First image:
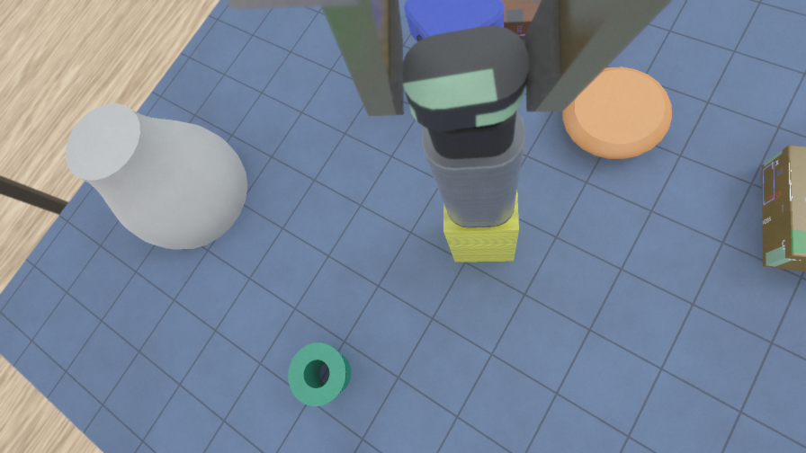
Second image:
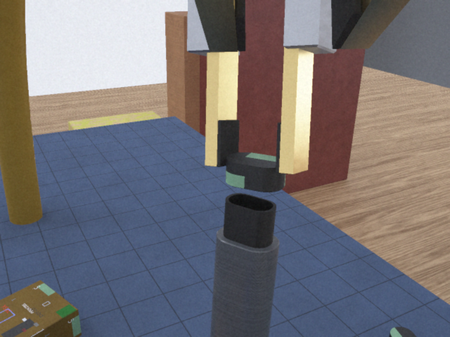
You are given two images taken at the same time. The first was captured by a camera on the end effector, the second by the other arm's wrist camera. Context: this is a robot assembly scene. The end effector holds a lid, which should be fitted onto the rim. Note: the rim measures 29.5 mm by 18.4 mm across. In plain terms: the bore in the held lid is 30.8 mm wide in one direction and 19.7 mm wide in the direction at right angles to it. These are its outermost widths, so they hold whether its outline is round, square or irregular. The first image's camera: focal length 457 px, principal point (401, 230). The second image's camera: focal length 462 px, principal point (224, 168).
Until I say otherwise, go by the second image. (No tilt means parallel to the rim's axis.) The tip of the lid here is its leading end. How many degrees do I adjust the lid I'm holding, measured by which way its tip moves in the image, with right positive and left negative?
-2°

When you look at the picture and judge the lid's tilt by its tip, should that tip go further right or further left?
The tip should go further left.

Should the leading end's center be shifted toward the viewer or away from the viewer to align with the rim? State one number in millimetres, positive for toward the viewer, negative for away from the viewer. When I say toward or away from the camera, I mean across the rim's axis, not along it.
1

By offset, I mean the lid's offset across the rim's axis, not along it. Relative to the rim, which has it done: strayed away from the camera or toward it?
away

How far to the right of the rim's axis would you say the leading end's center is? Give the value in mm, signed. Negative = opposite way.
1

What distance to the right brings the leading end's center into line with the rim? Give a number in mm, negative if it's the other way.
-1

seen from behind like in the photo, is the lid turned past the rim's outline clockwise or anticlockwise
anticlockwise

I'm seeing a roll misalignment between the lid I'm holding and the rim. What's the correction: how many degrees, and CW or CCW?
6° CW

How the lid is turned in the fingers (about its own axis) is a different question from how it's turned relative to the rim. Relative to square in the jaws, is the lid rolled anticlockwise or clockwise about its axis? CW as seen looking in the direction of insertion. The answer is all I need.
Anticlockwise

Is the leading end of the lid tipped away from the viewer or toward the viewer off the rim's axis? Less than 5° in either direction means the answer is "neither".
neither
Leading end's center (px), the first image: (464, 93)
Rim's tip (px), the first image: (469, 105)
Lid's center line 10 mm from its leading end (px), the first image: (464, 74)
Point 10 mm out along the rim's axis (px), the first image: (467, 89)
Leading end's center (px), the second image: (254, 183)
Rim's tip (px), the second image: (250, 202)
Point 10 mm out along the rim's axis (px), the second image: (252, 185)
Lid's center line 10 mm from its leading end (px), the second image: (255, 166)
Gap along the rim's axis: 11 mm
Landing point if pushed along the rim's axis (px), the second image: (253, 201)
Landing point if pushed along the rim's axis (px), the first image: (467, 110)
